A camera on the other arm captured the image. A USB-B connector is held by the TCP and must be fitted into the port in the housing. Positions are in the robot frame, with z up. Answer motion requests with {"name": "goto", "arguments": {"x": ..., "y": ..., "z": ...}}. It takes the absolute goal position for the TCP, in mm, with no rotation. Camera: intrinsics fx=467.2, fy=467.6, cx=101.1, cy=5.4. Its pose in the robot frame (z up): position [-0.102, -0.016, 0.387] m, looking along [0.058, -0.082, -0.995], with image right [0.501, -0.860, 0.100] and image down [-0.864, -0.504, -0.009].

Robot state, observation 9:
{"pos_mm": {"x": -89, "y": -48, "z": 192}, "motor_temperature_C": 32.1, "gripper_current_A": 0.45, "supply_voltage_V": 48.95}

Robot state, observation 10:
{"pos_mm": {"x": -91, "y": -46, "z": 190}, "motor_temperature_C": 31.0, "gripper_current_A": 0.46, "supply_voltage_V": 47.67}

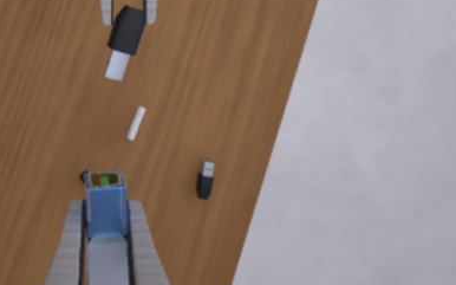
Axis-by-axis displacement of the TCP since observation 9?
{"x": -2, "y": 2, "z": -2}
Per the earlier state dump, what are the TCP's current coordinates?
{"x": -91, "y": -46, "z": 190}
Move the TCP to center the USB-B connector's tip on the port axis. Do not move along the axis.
{"name": "goto", "arguments": {"x": -101, "y": -39, "z": 260}}
